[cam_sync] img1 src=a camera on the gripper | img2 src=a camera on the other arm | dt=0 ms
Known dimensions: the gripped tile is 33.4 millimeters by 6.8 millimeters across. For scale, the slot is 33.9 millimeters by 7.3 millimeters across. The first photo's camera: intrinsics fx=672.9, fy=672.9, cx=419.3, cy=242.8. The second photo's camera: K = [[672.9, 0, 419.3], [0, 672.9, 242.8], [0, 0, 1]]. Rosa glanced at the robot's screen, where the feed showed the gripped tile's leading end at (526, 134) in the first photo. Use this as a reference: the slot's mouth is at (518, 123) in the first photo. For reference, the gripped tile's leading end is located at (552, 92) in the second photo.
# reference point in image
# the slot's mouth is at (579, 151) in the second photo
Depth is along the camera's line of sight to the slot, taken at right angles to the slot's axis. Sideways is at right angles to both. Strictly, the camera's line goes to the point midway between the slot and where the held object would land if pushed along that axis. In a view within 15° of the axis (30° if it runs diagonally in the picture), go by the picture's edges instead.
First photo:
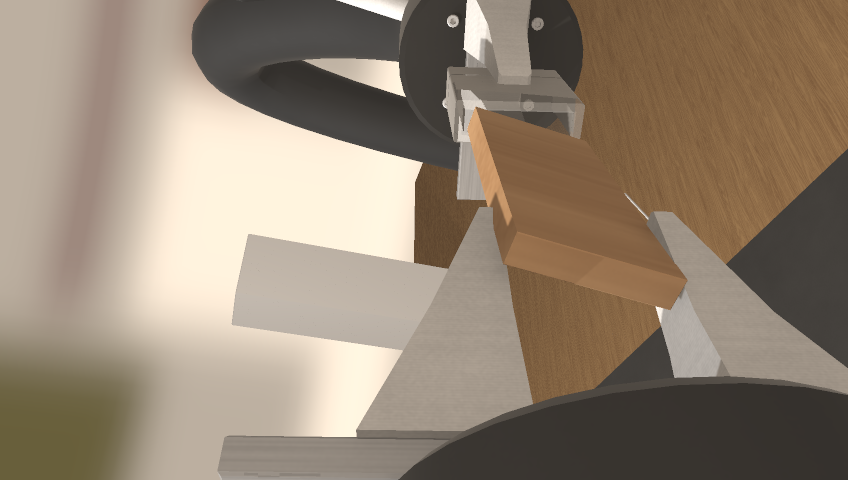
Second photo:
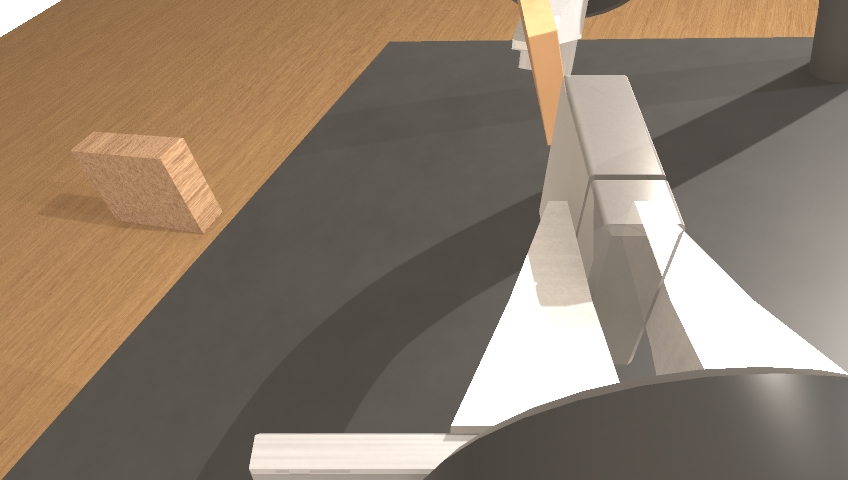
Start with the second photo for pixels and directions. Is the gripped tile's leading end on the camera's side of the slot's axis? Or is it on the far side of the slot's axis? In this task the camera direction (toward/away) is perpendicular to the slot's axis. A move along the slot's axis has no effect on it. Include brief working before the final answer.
The second photo: leading end at (552, 92), slot at (579, 151)
The first photo: leading end at (526, 134), slot at (518, 123)
Let g be the gap along the axis, d the offset away from the second photo's camera, and s the offset to the right in the second photo
s ≈ -2.8 mm
In the second photo it looks 16.1 mm out along the axis: 0.65 g - 0.76 d - 0.01 s = 16.1
In the first photo it looks 4.0 mm out along the axis: 0.34 g + 0.73 d + 0.59 s = 4.0
Solving: g = 21.9 mm, d = -2.4 mm
So: camera's side
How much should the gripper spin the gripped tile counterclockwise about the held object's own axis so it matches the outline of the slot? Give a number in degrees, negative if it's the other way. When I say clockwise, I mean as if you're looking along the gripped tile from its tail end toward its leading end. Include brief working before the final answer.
Across its leading end, its midline runs from (538, 95) to (565, 89)
Matched to the slot, that would run from (538, 92) to (565, 92)
So it's rolled about 16° clockwise
So: 16
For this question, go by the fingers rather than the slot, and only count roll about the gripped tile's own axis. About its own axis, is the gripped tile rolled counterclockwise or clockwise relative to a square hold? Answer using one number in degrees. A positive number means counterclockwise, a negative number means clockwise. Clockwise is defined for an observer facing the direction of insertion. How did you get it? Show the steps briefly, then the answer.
Across its leading end, its midline runs from (538, 95) to (565, 89)
Square in the fingers, that would run from (538, 92) to (565, 92)
So it's rolled about 16° clockwise
So: -16
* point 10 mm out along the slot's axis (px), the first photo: (523, 133)
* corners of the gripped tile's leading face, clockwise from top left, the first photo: (475, 106), (585, 140), (576, 162), (467, 128)
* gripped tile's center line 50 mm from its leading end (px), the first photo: (564, 208)
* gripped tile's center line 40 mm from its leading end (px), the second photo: (533, 15)
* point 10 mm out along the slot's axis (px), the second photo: (572, 125)
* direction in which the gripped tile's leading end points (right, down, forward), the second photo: [0.00, 0.72, -0.69]
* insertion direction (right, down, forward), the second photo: [0.00, 0.72, -0.69]
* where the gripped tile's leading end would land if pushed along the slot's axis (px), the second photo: (565, 146)
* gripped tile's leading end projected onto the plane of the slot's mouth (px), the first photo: (515, 112)
